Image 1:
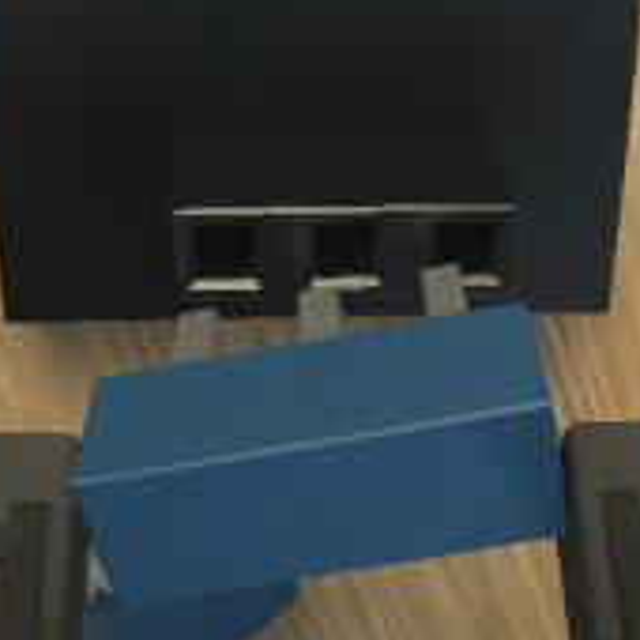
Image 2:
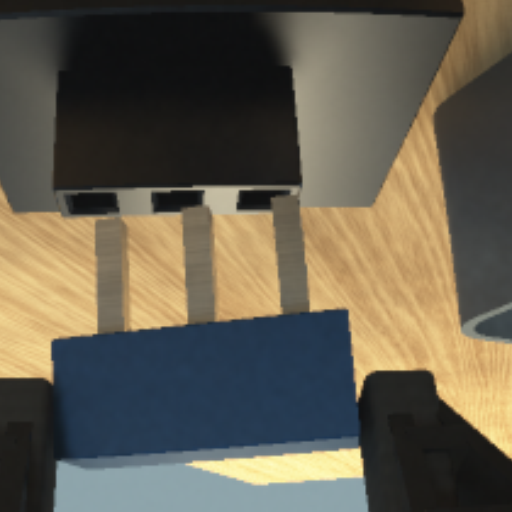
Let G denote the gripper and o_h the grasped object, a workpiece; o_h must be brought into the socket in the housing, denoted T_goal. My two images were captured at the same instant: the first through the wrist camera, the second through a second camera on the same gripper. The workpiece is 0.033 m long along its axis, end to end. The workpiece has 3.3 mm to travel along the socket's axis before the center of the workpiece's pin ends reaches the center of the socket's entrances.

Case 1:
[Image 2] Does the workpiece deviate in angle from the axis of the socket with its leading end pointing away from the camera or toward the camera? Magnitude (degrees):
1 deg toward
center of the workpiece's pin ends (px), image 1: (321, 304)
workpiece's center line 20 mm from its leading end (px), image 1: (322, 419)

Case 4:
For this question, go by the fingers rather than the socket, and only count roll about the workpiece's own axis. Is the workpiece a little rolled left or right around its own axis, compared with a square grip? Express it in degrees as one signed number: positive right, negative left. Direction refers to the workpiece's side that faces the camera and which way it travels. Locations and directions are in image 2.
-12
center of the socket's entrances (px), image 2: (177, 201)
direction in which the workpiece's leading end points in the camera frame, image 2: [-0.05, -0.97, 0.25]
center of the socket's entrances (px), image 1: (346, 254)

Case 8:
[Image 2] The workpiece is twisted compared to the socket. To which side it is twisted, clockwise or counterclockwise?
Counterclockwise

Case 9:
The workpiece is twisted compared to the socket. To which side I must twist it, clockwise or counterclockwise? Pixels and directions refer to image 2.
Clockwise

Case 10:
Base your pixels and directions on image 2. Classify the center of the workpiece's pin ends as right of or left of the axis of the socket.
right

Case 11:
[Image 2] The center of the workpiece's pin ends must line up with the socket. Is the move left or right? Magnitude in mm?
3 mm left
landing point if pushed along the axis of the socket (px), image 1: (319, 288)

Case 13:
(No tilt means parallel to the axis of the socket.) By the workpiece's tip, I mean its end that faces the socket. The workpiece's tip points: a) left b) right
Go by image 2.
a

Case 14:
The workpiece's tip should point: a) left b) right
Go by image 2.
b
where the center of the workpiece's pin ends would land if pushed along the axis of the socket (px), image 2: (196, 190)
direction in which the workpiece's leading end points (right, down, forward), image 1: [0.03, -0.53, 0.85]
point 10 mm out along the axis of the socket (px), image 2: (179, 268)
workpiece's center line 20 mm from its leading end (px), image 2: (206, 356)

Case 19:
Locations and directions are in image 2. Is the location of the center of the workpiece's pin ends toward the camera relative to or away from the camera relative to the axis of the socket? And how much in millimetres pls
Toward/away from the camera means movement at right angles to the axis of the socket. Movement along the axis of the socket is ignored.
4 mm toward

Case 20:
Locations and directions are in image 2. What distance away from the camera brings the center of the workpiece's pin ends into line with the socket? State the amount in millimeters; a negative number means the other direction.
+4
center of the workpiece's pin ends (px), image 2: (197, 211)
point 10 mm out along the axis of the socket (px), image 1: (352, 305)
